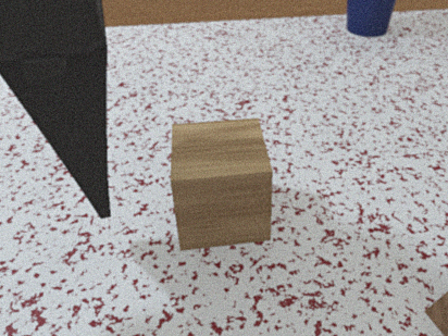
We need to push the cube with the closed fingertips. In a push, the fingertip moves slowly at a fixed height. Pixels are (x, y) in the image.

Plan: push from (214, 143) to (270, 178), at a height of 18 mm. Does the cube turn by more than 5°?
Yes

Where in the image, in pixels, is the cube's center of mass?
(220, 181)

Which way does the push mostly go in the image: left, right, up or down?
right
